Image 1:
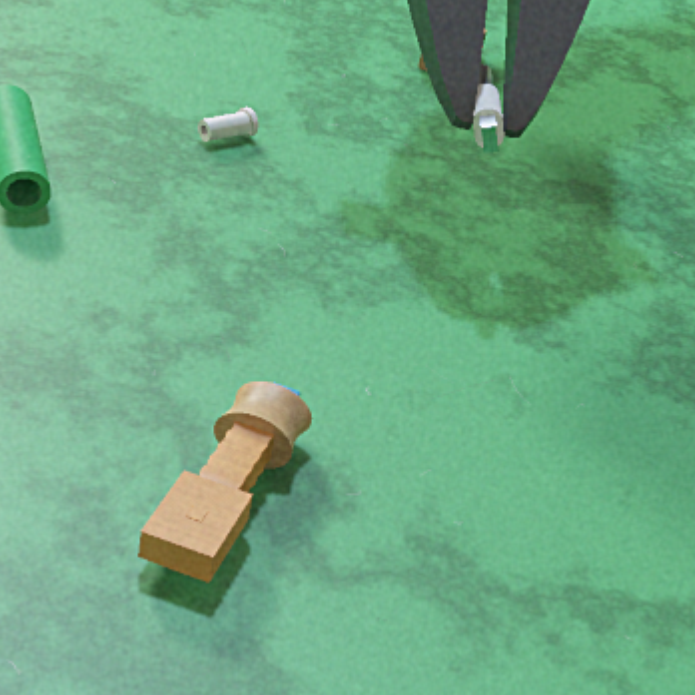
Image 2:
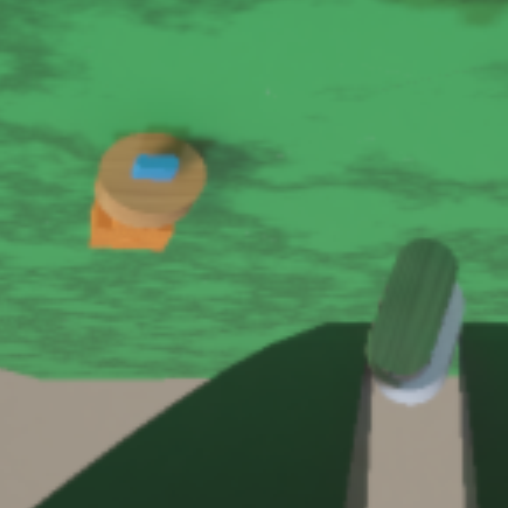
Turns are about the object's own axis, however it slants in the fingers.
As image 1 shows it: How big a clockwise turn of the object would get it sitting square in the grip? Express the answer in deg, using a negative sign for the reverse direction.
18.1
